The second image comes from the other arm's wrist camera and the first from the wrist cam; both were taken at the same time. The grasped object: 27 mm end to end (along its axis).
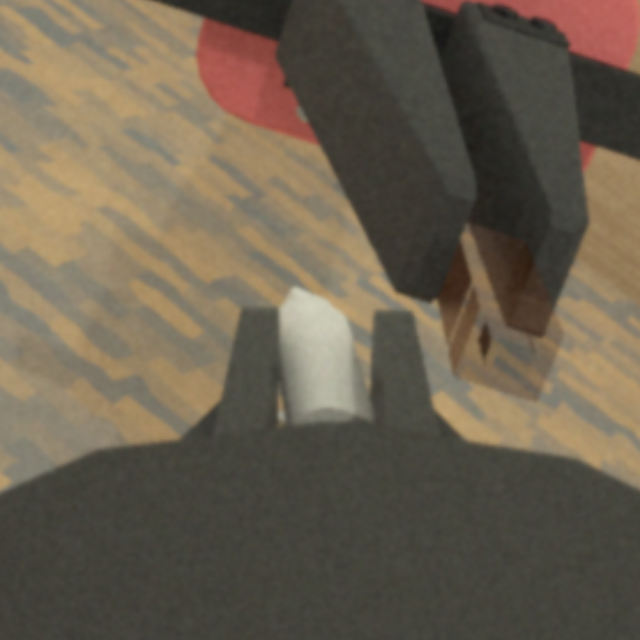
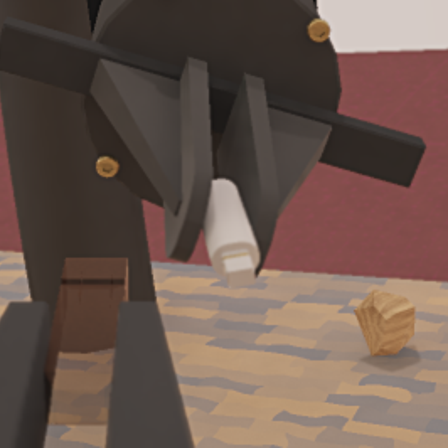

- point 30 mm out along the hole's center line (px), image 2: (109, 189)
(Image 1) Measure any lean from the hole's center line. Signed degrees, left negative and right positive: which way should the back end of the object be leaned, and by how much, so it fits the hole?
-6°
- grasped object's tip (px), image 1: (305, 306)
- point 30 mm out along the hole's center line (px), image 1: (560, 520)
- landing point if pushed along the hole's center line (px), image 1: (305, 300)
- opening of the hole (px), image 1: (509, 357)
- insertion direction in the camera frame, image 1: [-0.01, -0.25, 0.97]
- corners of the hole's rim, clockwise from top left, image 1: (494, 336), (536, 349), (524, 379), (482, 366)
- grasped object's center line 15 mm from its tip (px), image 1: (320, 376)
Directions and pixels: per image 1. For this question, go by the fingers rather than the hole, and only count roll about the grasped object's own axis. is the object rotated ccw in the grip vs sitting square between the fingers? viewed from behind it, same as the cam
no
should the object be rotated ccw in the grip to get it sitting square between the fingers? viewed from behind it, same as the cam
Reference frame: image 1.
yes
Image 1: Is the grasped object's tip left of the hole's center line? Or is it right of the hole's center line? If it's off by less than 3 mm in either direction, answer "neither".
left
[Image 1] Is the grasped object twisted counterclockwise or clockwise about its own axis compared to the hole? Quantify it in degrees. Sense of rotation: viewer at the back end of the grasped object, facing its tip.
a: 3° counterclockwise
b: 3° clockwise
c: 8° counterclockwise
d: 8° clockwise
d
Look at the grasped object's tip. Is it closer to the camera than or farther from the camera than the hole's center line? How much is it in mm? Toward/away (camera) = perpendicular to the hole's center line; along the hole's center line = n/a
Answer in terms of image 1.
9.2 mm closer
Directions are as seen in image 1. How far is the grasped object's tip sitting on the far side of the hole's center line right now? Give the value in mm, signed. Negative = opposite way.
-9.2
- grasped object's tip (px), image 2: (241, 278)
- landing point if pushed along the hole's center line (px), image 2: (242, 283)
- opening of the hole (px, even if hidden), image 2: (97, 279)
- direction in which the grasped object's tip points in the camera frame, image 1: [-0.11, -0.27, 0.96]
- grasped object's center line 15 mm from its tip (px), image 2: (226, 228)
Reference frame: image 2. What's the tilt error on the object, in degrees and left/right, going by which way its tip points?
6° right
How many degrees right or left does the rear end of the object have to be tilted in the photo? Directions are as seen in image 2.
6° right.
